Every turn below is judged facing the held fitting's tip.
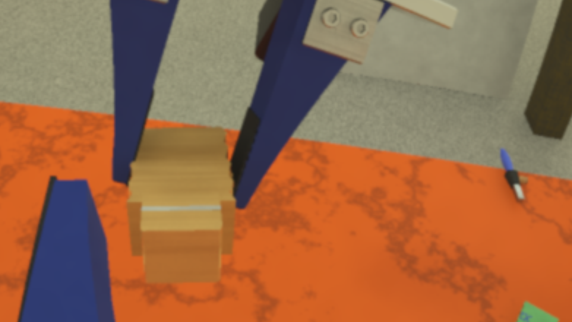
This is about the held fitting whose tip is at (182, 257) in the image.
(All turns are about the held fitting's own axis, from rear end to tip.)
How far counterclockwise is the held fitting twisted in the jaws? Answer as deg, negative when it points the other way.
17.9
